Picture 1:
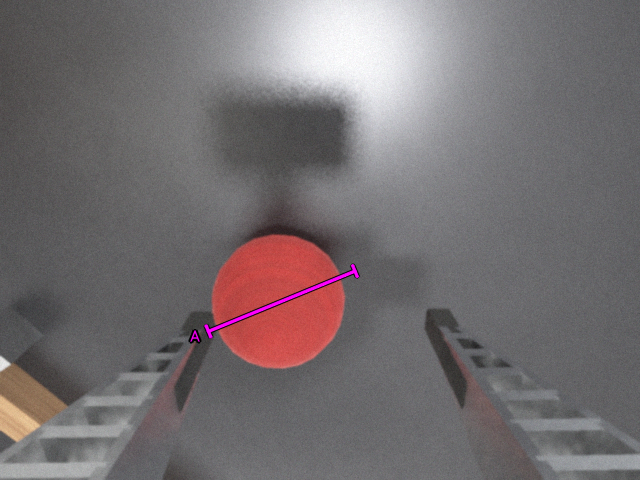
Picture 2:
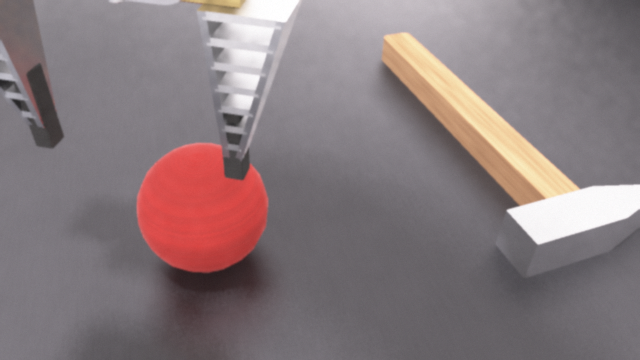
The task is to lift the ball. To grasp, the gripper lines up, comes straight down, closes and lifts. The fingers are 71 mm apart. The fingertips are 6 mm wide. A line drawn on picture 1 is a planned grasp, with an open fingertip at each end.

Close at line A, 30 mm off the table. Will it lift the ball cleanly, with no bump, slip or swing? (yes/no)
yes
